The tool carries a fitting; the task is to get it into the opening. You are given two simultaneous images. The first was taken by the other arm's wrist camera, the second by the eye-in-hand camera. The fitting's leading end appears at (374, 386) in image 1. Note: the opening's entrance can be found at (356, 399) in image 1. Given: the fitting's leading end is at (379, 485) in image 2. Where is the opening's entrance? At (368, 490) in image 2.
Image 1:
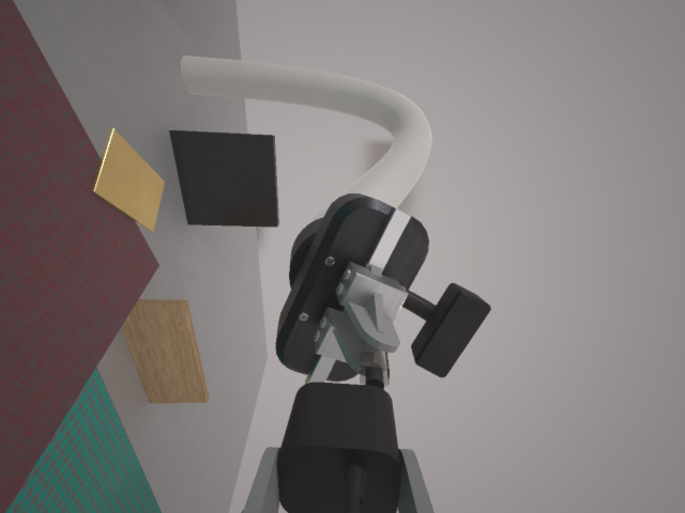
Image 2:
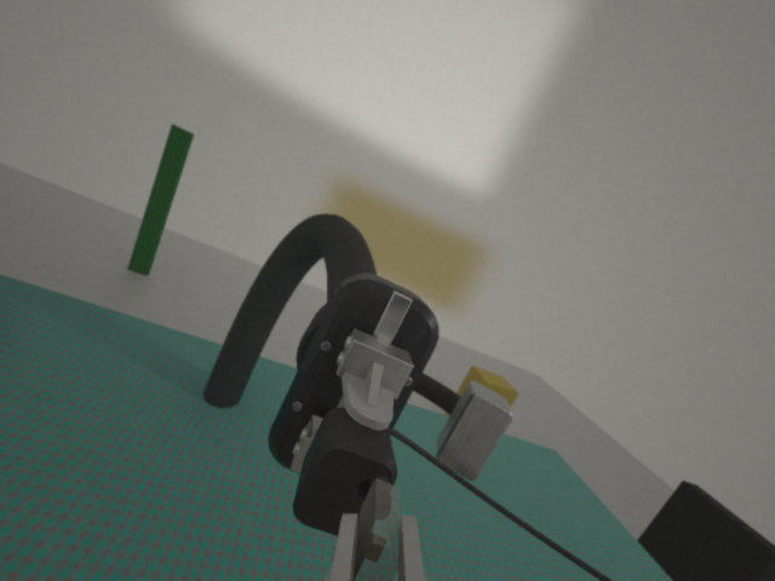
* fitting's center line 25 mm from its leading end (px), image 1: (373, 347)
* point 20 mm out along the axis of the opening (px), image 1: (357, 356)
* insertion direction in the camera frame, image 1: [-0.06, 0.31, -0.95]
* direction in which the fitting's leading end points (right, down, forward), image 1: [-0.09, 0.18, -0.98]
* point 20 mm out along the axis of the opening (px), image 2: (372, 552)
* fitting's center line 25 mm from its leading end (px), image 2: (377, 566)
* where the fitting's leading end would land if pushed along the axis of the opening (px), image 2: (378, 473)
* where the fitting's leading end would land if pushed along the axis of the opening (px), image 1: (375, 399)

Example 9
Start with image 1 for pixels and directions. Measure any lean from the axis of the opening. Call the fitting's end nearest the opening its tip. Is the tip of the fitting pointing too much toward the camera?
Yes

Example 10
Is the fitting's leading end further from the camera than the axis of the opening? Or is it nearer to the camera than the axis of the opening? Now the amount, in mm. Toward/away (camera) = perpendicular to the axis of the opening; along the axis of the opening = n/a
0 mm

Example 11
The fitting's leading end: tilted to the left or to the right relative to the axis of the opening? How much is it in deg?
left, 1°

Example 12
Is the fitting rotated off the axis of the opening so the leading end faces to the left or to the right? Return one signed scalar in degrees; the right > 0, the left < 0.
-1
